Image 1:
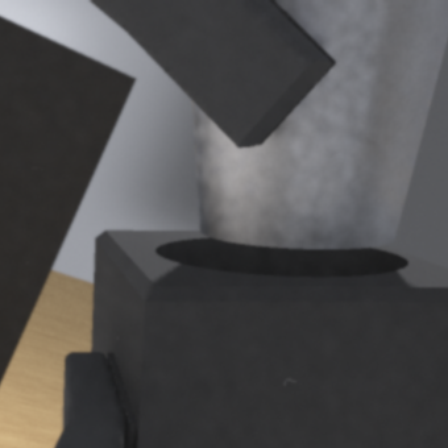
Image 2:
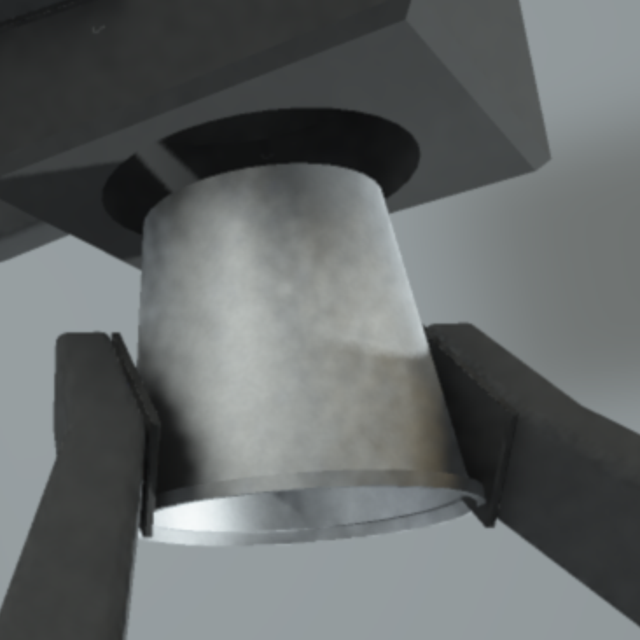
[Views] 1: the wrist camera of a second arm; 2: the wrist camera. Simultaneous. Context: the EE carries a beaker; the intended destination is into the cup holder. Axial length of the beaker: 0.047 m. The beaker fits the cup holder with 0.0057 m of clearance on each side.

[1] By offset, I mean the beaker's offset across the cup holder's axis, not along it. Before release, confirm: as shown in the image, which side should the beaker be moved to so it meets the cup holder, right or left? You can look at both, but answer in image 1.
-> Left
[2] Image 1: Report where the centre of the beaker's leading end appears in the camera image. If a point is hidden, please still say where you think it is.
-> [294, 234]
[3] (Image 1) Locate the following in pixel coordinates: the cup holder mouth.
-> [277, 254]
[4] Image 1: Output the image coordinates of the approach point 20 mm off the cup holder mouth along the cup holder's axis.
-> [286, 148]
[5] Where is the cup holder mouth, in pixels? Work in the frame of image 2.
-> [256, 184]
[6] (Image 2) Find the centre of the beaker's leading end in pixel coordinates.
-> [260, 216]
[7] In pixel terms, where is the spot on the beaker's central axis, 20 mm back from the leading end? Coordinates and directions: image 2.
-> [274, 340]
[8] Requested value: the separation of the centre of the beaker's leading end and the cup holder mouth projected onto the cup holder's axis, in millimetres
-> 4.1
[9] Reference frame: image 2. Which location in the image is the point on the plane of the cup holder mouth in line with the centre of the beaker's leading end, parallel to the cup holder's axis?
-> [257, 191]
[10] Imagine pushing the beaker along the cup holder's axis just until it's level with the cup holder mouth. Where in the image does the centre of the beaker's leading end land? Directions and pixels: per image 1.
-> [292, 255]
